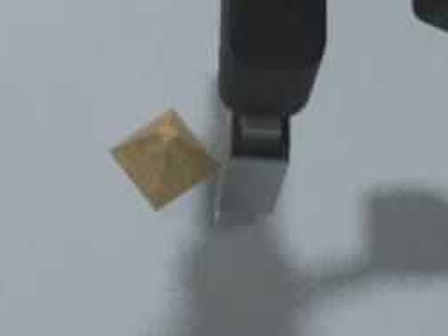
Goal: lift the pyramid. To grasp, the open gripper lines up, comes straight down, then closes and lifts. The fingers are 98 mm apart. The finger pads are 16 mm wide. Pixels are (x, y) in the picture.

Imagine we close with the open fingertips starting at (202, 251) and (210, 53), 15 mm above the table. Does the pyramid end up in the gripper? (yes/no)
no
